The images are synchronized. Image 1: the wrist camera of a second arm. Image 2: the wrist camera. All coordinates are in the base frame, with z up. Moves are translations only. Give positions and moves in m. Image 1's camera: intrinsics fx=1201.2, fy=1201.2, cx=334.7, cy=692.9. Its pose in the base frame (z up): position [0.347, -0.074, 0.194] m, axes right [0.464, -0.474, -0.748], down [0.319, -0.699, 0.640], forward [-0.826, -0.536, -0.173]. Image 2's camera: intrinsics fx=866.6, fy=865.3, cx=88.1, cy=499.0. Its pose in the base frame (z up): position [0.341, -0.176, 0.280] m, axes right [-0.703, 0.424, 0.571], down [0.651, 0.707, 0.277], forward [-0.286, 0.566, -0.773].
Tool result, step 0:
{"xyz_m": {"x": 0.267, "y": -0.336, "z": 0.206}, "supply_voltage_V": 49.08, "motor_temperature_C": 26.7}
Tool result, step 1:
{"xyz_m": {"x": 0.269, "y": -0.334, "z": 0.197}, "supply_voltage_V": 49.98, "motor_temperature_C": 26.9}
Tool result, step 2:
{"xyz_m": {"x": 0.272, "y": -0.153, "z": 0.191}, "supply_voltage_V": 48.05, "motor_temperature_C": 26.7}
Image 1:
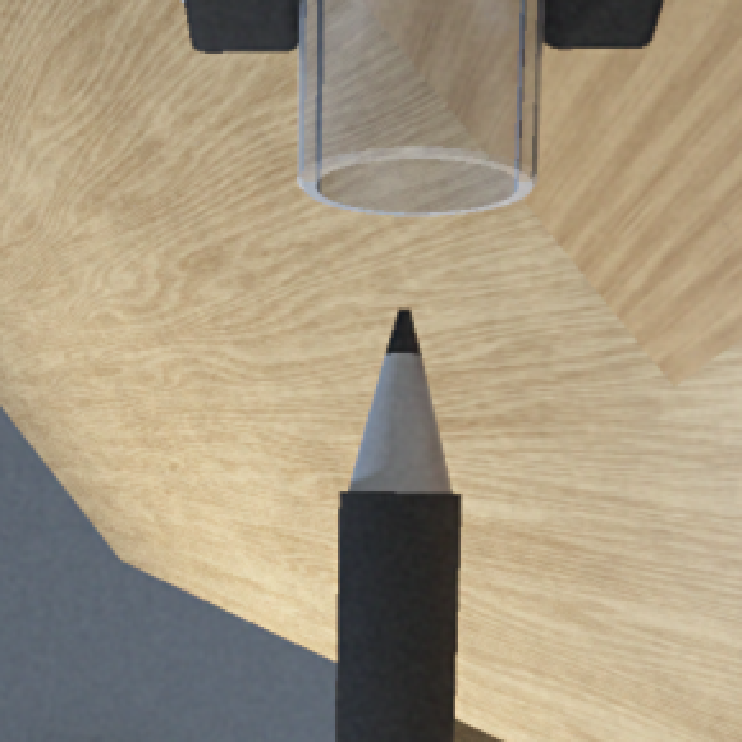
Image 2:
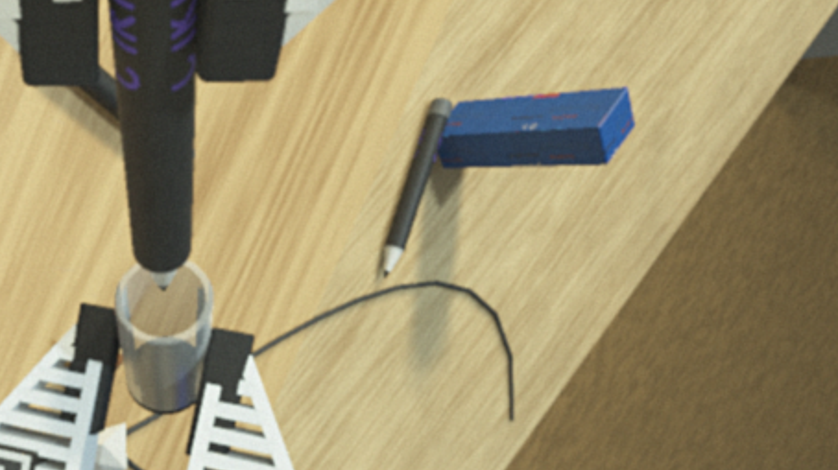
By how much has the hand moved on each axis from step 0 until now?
{"x": 0.005, "y": 0.183, "z": -0.015}
